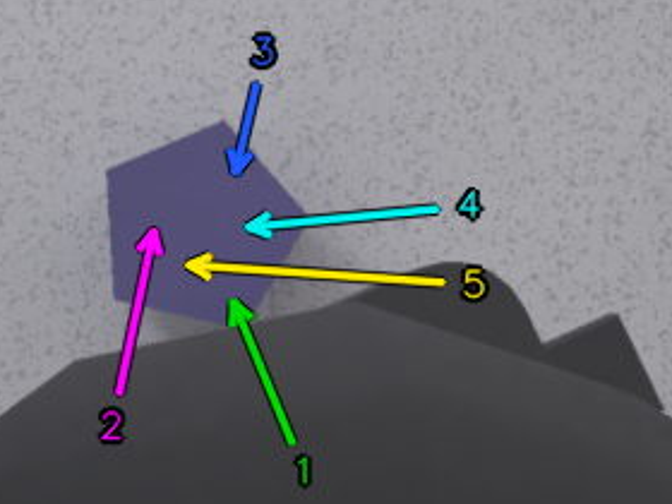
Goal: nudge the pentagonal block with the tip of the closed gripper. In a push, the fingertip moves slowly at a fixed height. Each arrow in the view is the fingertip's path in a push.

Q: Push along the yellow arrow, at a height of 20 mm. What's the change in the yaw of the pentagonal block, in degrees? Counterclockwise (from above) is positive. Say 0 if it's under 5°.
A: -36
